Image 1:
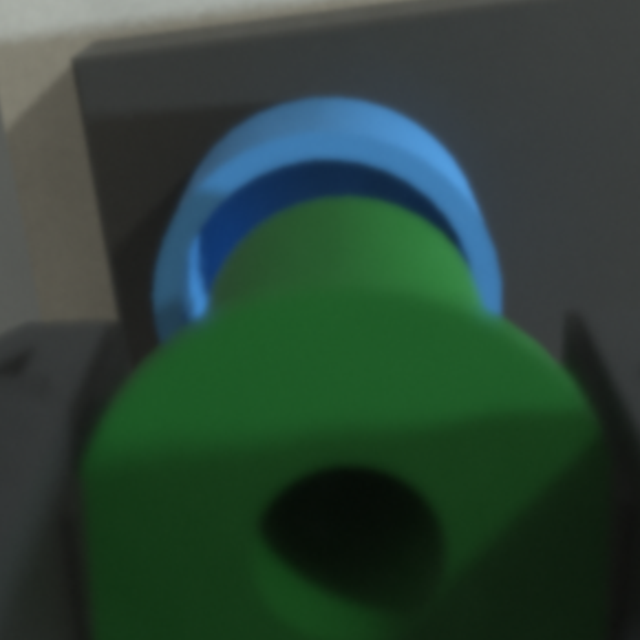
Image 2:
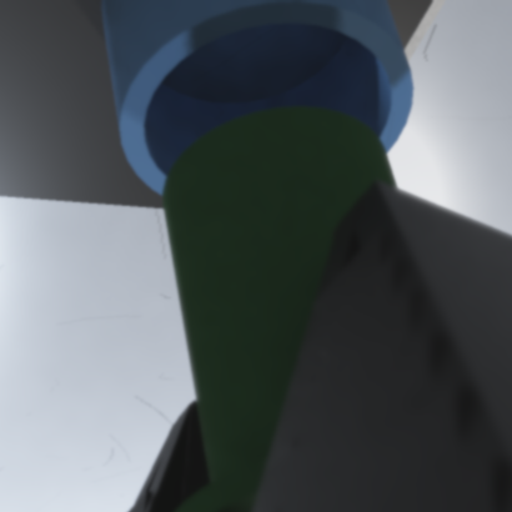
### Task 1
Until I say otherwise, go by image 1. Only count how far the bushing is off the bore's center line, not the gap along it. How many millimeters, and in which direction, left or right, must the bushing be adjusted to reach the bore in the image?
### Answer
1.3 mm, left
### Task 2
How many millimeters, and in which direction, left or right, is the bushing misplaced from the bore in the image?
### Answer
1.3 mm, right
